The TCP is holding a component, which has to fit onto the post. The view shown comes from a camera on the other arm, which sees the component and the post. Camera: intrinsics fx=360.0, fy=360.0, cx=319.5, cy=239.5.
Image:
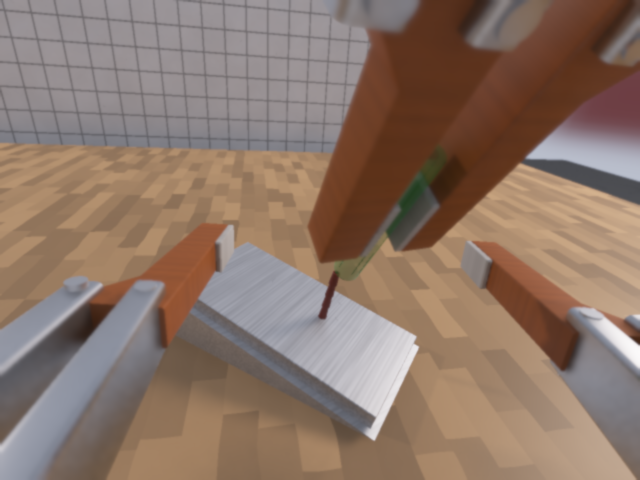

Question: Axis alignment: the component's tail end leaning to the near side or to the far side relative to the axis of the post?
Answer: Near side
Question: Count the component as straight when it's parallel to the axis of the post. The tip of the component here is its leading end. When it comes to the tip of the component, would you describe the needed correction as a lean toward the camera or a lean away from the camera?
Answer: Toward
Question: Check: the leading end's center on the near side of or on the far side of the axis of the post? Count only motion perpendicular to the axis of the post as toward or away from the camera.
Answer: Near side
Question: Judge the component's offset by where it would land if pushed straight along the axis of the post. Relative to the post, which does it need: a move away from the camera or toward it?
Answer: away
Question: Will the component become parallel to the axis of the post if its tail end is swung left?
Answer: Yes
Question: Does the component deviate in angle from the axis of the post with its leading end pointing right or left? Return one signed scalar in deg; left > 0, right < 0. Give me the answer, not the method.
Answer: 9
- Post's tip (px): (336, 272)
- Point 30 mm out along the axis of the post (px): (356, 211)
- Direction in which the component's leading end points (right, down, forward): [-0.27, 0.53, 0.80]
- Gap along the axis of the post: 30.0 mm
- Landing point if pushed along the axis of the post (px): (321, 342)
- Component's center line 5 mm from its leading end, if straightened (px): (351, 255)
